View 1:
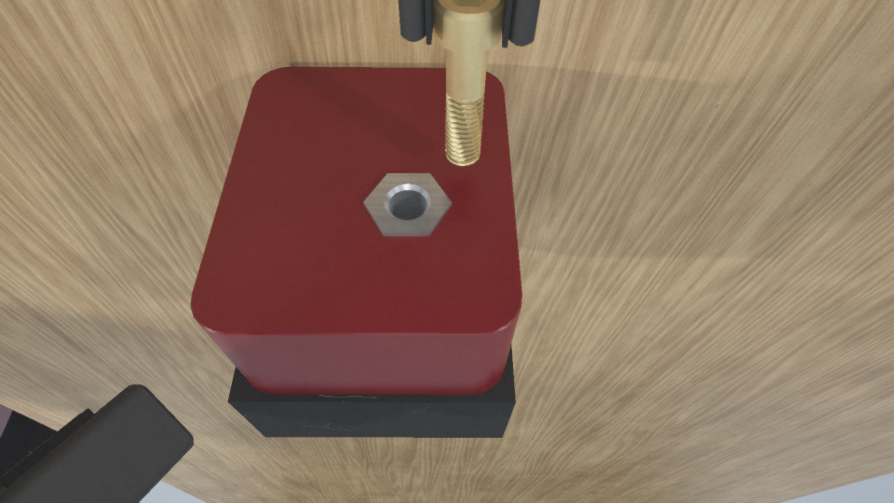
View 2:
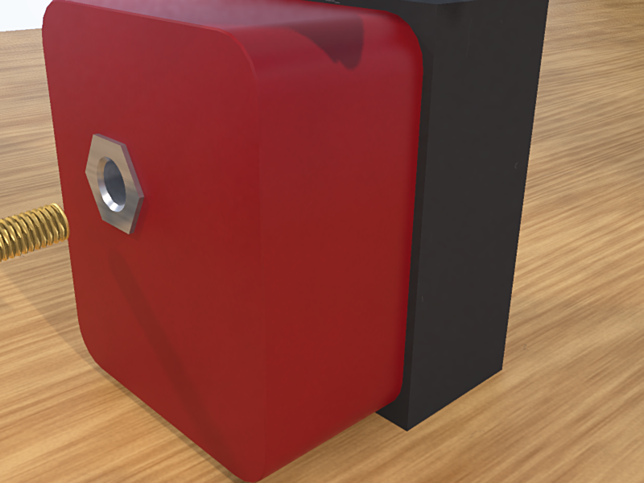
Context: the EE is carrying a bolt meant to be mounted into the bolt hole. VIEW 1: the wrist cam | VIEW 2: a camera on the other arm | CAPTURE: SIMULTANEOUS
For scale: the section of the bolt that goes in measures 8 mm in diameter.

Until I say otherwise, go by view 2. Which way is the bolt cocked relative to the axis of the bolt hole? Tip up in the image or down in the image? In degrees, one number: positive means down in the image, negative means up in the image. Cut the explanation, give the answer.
-3
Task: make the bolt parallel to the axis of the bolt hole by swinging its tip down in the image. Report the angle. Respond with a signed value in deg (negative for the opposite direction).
3
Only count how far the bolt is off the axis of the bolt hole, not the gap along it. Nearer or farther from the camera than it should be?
farther
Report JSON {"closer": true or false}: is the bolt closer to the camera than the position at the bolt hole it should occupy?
{"closer": false}
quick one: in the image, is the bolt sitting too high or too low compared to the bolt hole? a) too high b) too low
b
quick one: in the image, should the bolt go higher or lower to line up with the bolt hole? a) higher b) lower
a
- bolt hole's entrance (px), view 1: (407, 202)
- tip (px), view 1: (462, 154)
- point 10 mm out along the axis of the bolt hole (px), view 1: (405, 172)
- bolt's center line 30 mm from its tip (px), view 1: (467, 32)
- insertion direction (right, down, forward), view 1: [-0.01, 0.55, 0.84]
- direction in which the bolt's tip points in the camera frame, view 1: [-0.01, 0.60, 0.80]
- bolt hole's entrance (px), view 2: (111, 184)
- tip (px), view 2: (60, 221)
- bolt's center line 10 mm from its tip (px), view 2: (12, 237)
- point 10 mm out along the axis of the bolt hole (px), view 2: (60, 196)
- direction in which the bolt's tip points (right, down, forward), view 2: [0.72, -0.32, 0.62]
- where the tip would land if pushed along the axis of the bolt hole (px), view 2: (84, 214)
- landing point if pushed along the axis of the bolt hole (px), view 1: (461, 169)
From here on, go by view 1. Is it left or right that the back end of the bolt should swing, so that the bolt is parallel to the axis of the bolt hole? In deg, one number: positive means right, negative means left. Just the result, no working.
0
